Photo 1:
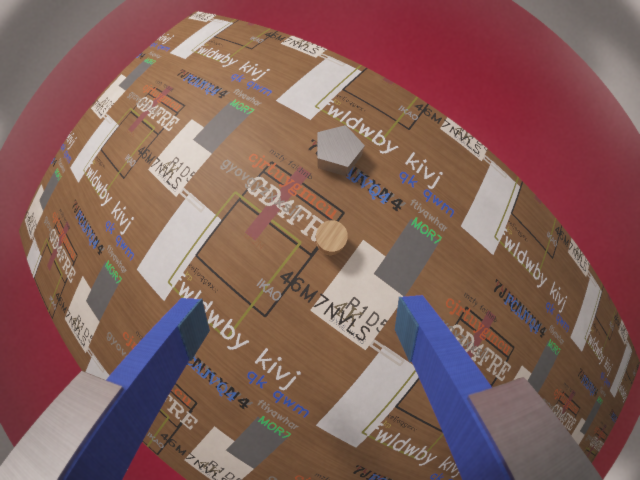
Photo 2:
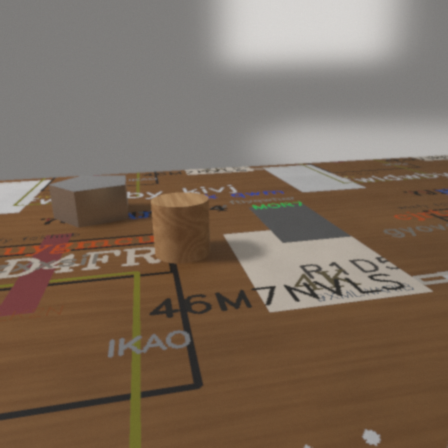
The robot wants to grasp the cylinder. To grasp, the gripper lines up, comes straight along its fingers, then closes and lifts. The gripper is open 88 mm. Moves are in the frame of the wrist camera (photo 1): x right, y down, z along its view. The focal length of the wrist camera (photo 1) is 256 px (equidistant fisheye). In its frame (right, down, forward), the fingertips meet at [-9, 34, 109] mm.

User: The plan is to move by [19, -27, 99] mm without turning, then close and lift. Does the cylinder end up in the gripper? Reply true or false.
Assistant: true

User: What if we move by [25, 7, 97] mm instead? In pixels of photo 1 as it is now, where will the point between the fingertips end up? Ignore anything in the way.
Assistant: [339, 290]

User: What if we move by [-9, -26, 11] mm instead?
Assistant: [281, 257]
